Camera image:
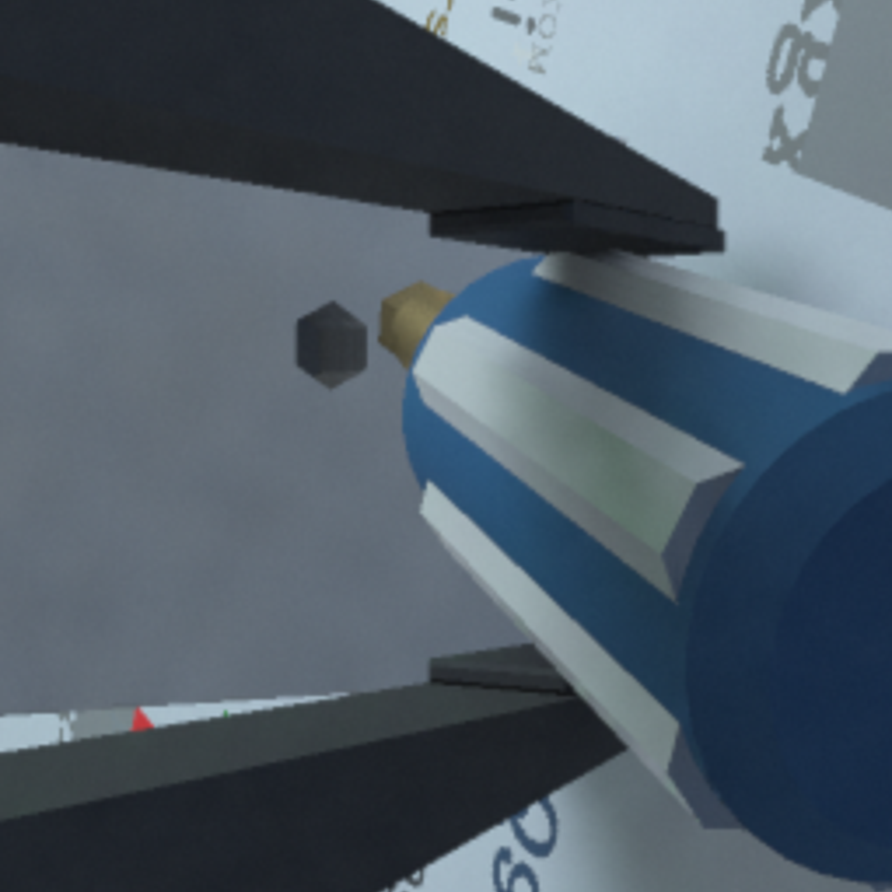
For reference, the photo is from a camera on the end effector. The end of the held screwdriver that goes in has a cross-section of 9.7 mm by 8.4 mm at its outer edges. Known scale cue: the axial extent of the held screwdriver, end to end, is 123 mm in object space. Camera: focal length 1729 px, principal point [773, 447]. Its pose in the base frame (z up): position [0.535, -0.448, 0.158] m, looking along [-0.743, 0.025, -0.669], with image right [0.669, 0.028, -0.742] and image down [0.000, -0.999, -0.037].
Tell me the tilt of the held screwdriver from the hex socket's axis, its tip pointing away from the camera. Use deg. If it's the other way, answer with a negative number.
19
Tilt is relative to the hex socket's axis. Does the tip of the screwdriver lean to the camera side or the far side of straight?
It leans to the far side, by 19°.
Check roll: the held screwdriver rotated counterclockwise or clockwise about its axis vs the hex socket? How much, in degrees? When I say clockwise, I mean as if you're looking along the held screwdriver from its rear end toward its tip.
counterclockwise, 2°
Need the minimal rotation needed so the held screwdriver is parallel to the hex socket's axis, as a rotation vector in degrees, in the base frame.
[0, 17, 12]
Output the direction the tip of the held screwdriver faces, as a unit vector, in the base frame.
[-0.93, 0.21, -0.30]
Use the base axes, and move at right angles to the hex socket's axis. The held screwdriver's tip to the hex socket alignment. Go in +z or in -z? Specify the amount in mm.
+z, 4.3 mm
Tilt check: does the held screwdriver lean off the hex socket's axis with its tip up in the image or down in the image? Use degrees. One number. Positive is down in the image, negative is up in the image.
-9
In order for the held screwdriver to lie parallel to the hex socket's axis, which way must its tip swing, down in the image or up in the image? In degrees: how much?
down, 9°
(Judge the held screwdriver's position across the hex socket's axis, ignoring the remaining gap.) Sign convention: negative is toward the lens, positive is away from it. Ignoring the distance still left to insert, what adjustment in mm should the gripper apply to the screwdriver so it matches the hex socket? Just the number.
-4.7
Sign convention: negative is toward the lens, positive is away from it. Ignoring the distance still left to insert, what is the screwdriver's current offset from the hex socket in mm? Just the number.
4.7
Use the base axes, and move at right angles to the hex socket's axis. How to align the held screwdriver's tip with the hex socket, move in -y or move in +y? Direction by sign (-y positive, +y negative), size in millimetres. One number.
2.3
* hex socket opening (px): [331, 345]
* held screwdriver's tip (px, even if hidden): [416, 323]
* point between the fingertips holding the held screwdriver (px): [659, 447]
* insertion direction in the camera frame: [-0.67, 0.00, 0.74]
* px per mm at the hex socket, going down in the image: 8.7
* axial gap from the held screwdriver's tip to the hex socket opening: 11.3 mm
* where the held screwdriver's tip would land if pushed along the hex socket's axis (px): [366, 328]
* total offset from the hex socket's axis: 4.9 mm
